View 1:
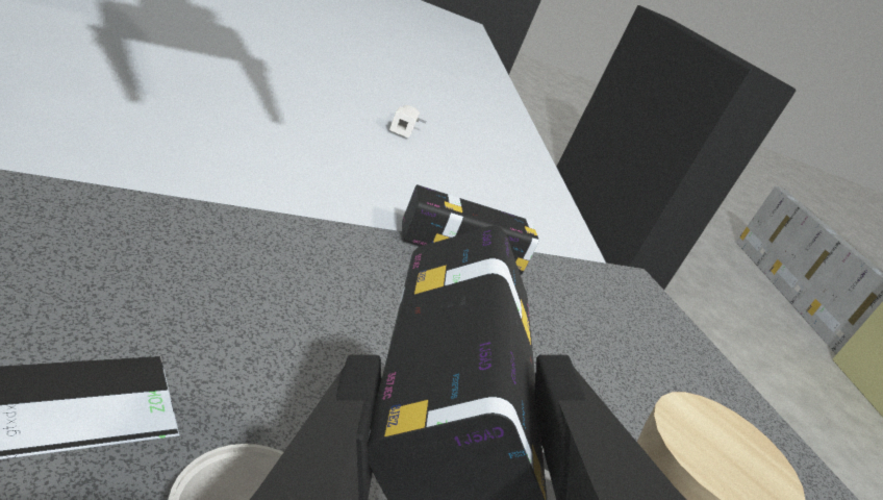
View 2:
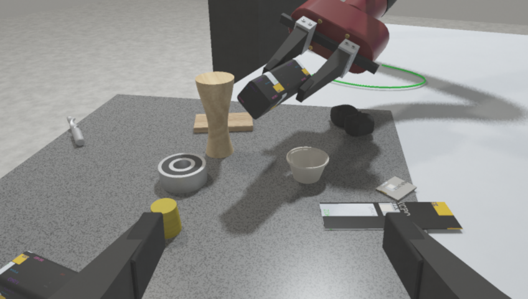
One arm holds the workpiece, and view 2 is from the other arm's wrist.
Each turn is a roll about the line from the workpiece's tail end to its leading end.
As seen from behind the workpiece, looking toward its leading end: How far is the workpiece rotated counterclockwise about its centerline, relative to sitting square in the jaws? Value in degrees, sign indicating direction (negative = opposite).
20
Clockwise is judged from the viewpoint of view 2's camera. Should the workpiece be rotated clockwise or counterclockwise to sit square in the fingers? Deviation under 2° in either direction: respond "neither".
Counterclockwise
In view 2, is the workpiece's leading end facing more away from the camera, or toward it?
Toward
